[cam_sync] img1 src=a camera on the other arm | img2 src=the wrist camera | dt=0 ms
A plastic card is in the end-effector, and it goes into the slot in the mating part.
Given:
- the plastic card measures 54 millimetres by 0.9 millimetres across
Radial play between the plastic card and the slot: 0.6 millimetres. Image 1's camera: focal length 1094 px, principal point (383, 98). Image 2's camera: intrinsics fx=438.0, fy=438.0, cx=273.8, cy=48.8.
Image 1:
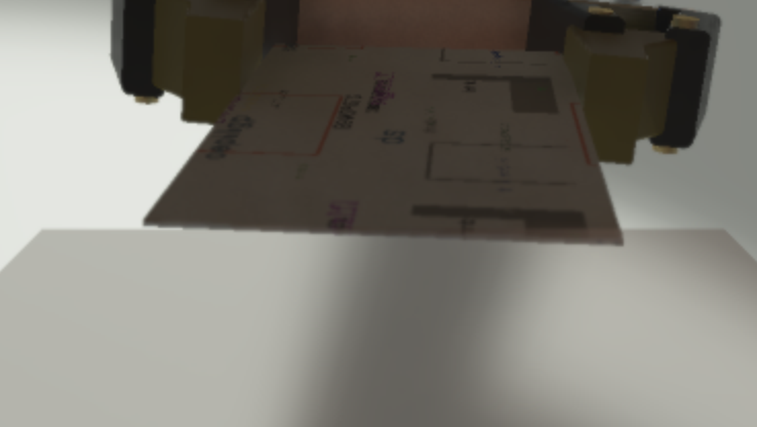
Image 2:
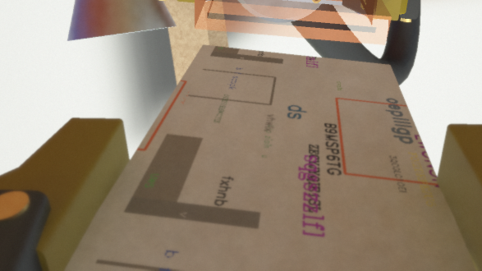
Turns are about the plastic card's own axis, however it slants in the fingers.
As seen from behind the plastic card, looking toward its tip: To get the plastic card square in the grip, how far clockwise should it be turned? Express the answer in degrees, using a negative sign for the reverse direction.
-5
